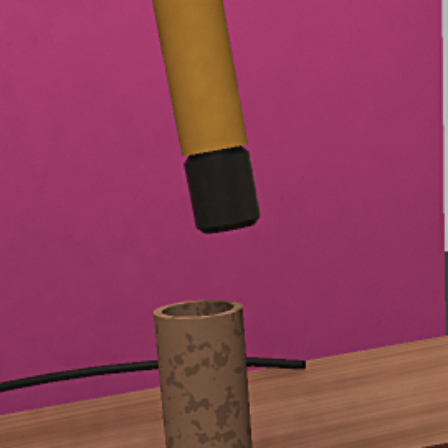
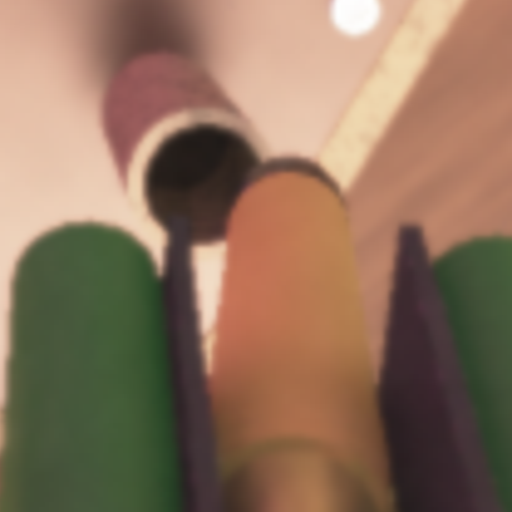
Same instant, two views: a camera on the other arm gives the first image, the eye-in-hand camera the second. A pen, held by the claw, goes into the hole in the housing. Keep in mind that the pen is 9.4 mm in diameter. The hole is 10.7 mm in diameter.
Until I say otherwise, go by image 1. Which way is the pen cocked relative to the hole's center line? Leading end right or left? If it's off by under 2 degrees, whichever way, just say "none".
Right
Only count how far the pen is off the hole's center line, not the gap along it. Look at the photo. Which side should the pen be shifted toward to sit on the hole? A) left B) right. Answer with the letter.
A
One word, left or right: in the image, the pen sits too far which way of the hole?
right
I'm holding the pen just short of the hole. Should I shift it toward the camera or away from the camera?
I should shift it away from the camera.
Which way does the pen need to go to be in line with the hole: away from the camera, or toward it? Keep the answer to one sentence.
It needs to go away from the camera.
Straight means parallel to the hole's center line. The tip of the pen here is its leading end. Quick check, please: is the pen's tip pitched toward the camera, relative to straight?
Yes
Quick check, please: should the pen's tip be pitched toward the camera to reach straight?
No
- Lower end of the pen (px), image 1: [229, 228]
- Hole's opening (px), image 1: [198, 309]
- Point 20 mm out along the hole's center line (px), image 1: [187, 171]
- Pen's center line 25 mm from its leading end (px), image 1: [196, 47]
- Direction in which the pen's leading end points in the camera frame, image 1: [0.18, 0.95, 0.24]
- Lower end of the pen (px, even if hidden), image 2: [288, 210]
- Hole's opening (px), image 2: [203, 184]
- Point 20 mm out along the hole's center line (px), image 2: [226, 223]
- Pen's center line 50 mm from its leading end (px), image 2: [290, 338]
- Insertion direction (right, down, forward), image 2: [-0.08, -0.07, 0.99]
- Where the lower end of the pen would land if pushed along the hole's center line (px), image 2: [271, 188]
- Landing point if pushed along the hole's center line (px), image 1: [235, 309]
